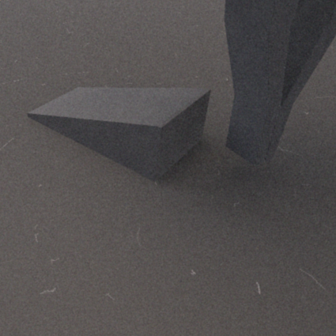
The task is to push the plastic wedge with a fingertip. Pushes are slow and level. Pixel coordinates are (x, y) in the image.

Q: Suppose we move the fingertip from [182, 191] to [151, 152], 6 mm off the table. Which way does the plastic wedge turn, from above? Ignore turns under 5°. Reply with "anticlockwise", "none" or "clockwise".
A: none
